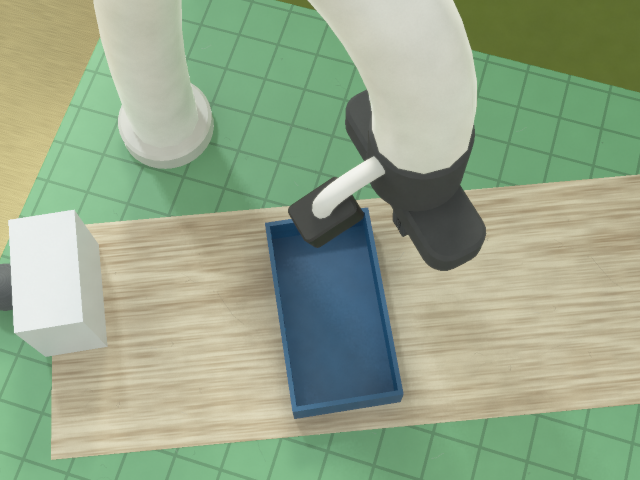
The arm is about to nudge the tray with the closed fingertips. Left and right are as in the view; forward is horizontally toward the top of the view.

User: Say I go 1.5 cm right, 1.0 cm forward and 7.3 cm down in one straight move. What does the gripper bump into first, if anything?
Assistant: Nothing
